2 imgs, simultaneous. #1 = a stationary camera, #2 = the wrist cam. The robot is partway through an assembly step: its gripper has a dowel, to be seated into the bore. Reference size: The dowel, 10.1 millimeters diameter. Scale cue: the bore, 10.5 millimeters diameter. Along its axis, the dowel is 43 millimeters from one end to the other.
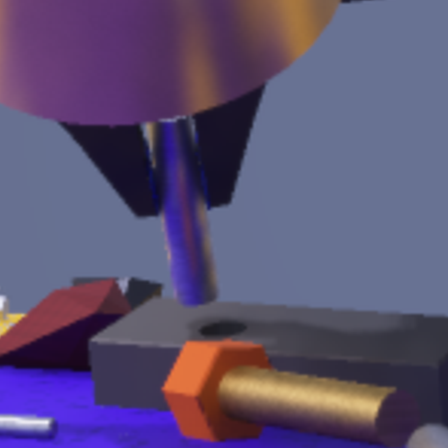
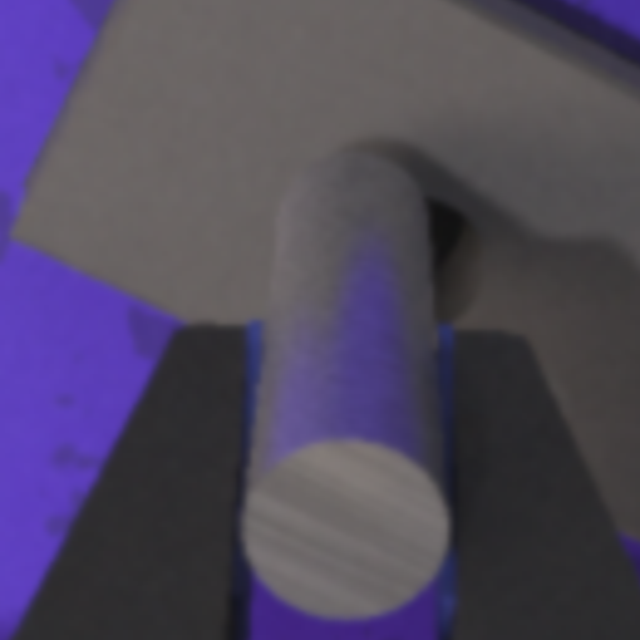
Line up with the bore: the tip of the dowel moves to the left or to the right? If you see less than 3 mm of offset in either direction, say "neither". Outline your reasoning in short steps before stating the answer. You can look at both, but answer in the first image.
Tip at (198, 296), bore at (222, 329)
Gap along the axis ≈ 6.3 mm
Pushed straight in, it lands at (200, 323)
Its miss has a component of 21.7 px to the left
Scale that way ≈ 4.63 px/mm
Offset = 21.7 / 4.63 = 4.7 mm
=> Right
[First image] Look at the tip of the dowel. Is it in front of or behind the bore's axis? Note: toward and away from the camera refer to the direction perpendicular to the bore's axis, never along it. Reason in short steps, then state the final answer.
The first image: tip at (198, 296), bore at (222, 329)
The second image: tip at (353, 221), bore at (413, 266)
Let g be the gap along the axis, d the offset away from the first image's camera, and s the offset to the right in the first image
s ≈ -4.7 mm
In the first image it looks 7.6 mm out along the axis: 0.95 g + 0.31 d = 7.6
In the second image it looks -4.1 mm out along the axis: 0.31 g - 0.92 d + 0.26 s = -4.1
Solving: g = 6.3 mm, d = 5.2 mm
=> Behind
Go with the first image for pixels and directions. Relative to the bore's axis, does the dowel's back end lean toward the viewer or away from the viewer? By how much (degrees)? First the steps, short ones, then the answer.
If it were straight, the dowel would be seen about 72° from end-on
It's seen about 68° from end-on
Its back end leans 72 - 68 = 4° toward the viewer, so its tip points away from the viewer
=> Toward, 4 degrees
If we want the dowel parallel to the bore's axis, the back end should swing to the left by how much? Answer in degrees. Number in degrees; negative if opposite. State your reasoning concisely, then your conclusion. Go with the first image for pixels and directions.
Tip at (198, 296)
30 mm back along its center line: (177, 169)
If it were straight, that would be at (186, 164)
The difference has a component of 9.4 px to the left
At about 4.7 px/mm, that's 9.4 / 4.7 = 2.0 mm
Its back end leans asin(2.0 / 30) = 4° that way, so its tip points to the right
=> -4
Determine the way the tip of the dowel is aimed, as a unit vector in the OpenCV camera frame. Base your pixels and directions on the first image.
[0.09, 0.94, 0.34]
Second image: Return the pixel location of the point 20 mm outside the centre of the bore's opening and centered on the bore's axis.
(440, 360)
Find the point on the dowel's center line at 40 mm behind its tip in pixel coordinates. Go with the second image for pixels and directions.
(346, 503)
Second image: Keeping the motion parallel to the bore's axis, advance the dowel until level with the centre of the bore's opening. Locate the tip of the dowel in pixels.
(348, 196)
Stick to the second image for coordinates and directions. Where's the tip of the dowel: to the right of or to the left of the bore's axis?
Left
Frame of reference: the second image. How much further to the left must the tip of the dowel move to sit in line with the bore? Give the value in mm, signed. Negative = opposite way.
-3.3
